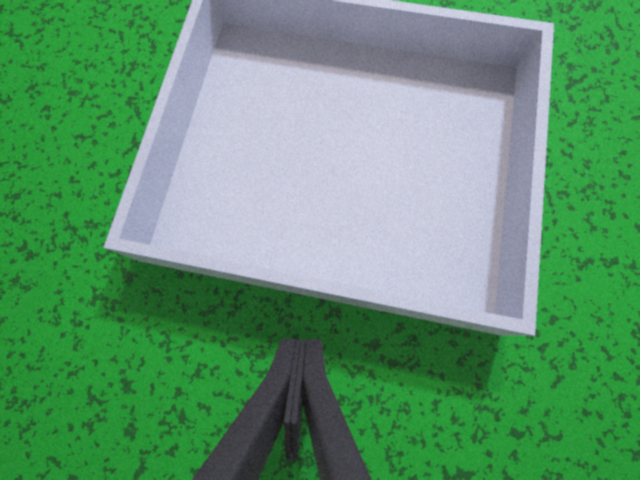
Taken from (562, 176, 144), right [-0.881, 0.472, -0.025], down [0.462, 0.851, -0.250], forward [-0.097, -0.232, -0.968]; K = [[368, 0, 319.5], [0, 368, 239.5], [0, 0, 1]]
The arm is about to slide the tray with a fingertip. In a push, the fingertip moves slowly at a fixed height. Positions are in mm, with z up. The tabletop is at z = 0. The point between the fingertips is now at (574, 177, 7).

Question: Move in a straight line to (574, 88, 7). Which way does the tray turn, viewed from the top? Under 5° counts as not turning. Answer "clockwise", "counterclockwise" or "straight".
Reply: clockwise

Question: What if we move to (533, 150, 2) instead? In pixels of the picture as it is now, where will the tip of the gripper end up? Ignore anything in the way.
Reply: (363, 238)

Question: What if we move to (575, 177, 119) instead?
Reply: (155, 454)
